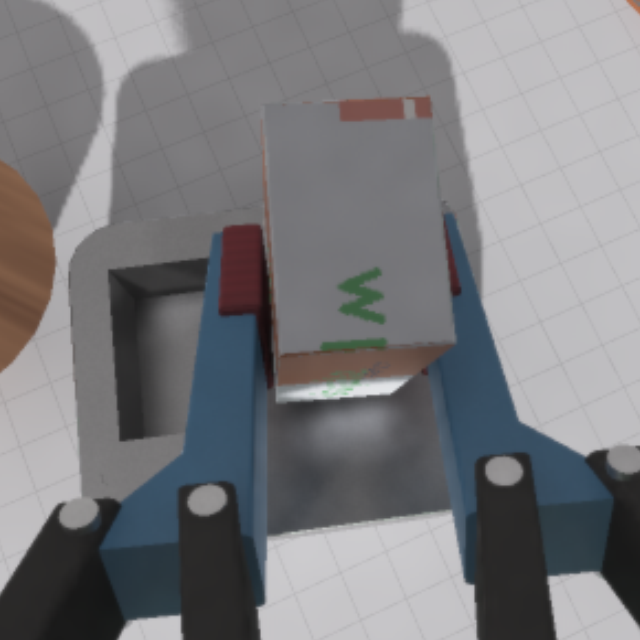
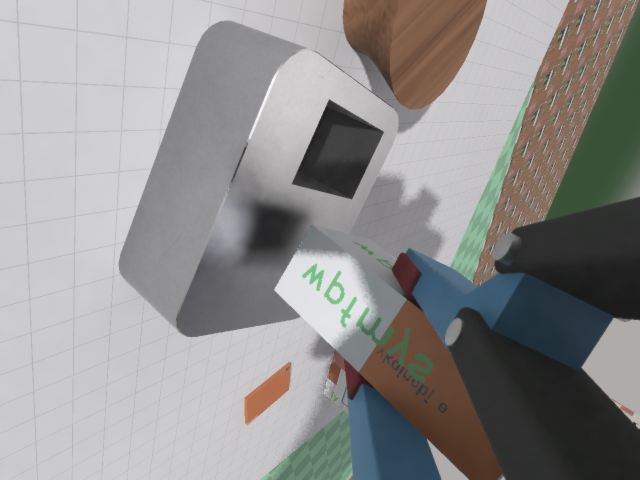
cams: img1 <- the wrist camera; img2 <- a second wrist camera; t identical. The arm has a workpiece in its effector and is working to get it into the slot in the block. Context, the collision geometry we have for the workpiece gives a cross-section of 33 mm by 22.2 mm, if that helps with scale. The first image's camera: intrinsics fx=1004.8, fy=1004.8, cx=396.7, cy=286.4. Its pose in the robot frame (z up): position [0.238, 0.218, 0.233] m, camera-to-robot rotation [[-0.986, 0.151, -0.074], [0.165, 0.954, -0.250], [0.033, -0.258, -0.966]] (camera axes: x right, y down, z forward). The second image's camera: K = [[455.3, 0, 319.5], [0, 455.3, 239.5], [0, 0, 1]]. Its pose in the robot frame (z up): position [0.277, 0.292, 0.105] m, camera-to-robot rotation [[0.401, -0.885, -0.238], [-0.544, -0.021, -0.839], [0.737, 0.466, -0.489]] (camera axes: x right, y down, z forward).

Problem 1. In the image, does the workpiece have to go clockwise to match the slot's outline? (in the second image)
No.
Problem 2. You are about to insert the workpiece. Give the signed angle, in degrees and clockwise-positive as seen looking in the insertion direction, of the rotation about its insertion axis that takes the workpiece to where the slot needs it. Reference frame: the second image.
-2.3°
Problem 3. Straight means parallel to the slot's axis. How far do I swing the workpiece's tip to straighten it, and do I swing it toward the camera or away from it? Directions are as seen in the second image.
3.7°, toward the camera
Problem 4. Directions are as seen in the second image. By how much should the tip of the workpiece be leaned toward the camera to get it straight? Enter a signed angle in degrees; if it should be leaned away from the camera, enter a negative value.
3.7°
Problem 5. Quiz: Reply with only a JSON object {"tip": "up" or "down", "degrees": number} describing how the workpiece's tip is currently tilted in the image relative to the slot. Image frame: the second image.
{"tip": "up", "degrees": 5.2}
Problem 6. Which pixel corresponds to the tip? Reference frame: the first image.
[327, 314]
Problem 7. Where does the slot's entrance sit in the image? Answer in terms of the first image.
[175, 345]
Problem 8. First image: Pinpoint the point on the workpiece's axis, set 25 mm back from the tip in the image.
[334, 290]
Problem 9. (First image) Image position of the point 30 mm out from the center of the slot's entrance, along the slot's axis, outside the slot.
[144, 311]
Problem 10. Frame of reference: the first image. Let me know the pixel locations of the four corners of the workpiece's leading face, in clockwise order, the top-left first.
[264, 236], [375, 229], [390, 393], [276, 403]
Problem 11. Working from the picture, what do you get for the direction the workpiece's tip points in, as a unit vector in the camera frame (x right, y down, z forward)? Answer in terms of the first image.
[-0.12, 0.19, 0.97]
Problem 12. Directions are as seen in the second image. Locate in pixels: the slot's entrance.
[341, 155]
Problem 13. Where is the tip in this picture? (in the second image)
[324, 261]
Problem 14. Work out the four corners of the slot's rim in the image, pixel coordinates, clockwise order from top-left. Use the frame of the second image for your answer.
[329, 99], [384, 131], [352, 199], [291, 184]
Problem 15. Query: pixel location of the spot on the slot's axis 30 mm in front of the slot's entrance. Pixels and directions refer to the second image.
[424, 196]
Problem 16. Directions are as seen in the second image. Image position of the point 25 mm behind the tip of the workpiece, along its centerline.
[383, 310]
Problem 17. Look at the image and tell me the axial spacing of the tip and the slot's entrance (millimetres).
10.5 mm
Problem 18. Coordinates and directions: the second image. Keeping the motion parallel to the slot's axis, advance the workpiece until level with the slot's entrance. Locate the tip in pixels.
[300, 245]
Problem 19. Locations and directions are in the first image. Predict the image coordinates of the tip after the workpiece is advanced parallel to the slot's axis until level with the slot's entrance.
[328, 326]
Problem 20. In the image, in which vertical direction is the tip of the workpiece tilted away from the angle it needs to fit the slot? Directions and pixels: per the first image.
Up
